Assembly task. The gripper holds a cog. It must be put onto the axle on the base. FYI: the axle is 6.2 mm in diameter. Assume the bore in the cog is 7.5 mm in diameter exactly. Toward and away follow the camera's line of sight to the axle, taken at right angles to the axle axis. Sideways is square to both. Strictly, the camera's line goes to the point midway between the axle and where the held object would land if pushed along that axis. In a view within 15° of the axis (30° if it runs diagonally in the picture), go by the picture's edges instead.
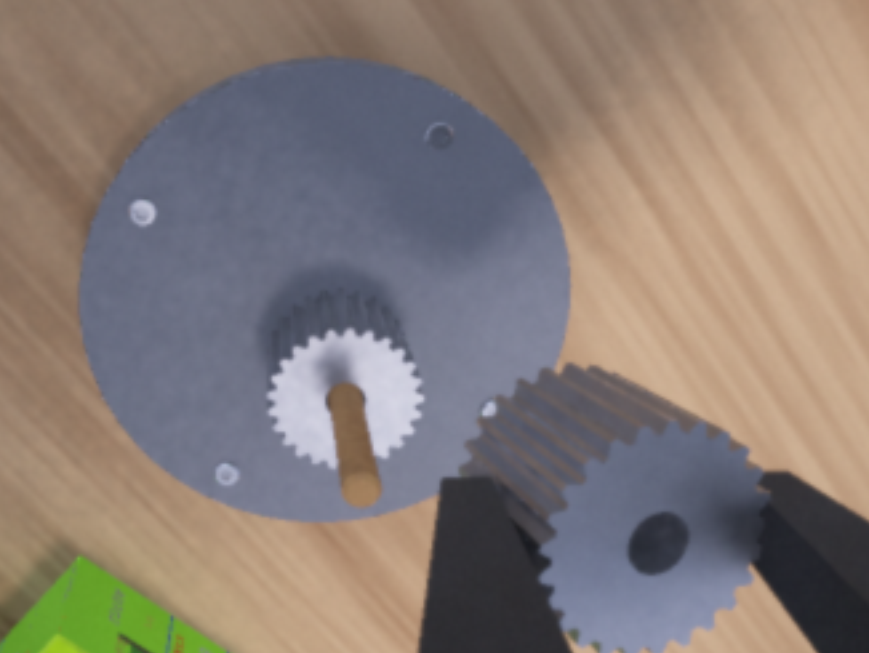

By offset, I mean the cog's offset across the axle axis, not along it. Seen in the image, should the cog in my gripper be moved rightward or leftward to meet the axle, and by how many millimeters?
Leftward, 27 mm
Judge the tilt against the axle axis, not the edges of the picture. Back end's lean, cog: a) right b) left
a
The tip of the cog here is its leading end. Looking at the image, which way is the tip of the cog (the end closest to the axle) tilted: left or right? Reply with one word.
left
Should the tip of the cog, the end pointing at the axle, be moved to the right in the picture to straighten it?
Yes
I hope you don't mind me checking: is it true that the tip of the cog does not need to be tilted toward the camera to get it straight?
No
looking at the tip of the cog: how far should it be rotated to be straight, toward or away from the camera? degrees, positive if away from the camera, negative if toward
-2°
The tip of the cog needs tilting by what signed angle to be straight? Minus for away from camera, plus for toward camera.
+2°
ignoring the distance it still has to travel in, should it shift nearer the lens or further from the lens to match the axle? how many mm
further from the lens, 5 mm
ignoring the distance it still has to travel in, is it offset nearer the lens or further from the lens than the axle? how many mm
nearer the lens, 5 mm
